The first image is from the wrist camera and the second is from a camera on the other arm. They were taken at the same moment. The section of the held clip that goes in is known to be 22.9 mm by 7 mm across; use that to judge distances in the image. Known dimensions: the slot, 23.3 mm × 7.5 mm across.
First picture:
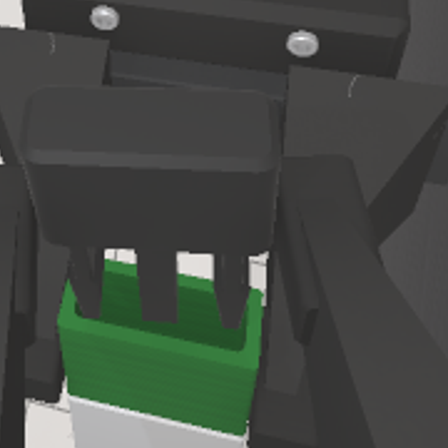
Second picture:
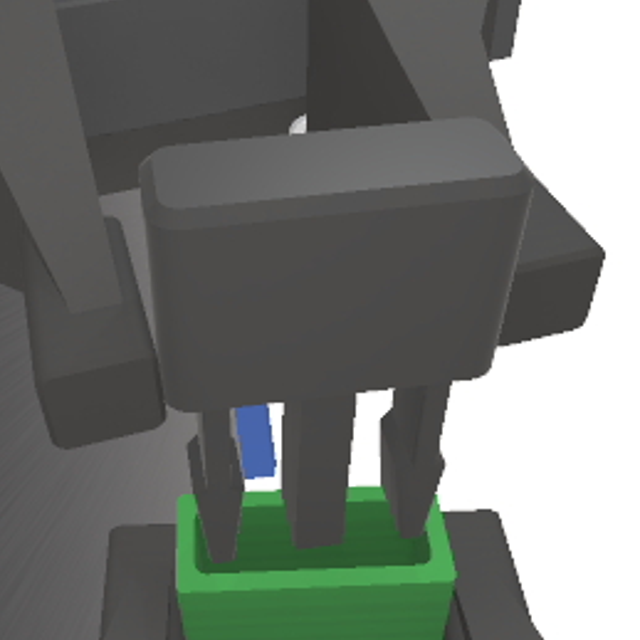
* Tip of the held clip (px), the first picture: (160, 297)
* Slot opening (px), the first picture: (160, 307)
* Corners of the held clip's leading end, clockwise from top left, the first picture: (87, 267), (237, 277), (239, 329), (83, 317)
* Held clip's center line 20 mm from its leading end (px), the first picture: (154, 223)
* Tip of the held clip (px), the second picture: (309, 519)
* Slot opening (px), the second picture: (309, 535)
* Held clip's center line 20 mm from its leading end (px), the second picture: (319, 376)
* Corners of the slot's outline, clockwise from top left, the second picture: (194, 508), (419, 498), (434, 564), (194, 574)
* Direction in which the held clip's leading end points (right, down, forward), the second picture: [0.04, 0.78, 0.62]
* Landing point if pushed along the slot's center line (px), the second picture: (309, 535)
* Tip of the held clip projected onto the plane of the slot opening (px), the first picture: (160, 307)
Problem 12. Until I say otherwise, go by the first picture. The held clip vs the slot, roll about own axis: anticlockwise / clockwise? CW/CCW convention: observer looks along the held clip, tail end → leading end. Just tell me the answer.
Anticlockwise
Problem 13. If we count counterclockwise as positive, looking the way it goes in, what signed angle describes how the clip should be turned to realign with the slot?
-7°
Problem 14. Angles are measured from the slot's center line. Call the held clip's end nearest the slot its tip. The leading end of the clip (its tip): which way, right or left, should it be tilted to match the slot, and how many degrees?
Left, 3°
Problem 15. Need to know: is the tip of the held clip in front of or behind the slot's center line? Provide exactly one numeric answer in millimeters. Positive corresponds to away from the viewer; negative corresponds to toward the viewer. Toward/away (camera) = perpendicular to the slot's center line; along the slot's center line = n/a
0
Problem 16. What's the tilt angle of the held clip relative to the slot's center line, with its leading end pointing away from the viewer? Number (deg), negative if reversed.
2
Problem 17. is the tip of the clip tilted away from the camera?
yes
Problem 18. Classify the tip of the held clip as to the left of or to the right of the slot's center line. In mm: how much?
0 mm
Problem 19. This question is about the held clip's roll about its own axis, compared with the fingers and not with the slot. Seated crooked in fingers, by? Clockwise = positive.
+6°
